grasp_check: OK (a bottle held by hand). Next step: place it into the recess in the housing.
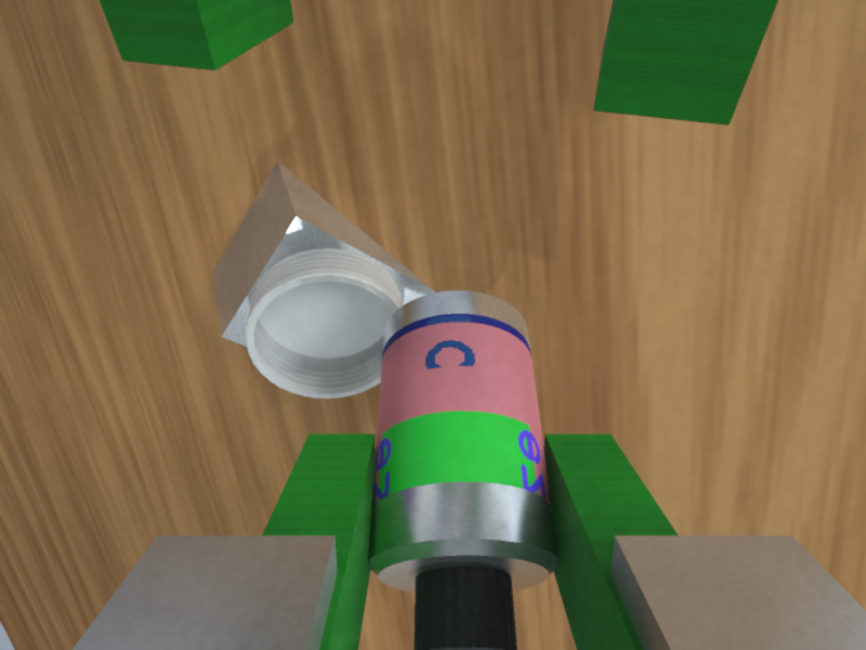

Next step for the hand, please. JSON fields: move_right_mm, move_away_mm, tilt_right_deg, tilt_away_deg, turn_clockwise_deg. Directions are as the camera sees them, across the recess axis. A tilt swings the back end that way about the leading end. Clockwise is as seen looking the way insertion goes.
{"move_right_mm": -32.7, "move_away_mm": 7.1, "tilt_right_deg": 10, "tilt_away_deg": -14, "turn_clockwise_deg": 0}
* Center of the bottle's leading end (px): (455, 331)
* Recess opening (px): (329, 342)
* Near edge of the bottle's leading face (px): (452, 290)
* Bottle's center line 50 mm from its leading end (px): (461, 539)
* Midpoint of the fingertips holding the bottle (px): (459, 479)
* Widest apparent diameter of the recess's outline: 147 px
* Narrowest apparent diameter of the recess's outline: 112 px
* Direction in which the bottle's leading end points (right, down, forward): [0.00, -0.79, 0.61]
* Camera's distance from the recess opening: 14.7 cm
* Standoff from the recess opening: 12.2 mm
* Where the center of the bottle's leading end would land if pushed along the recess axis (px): (446, 303)
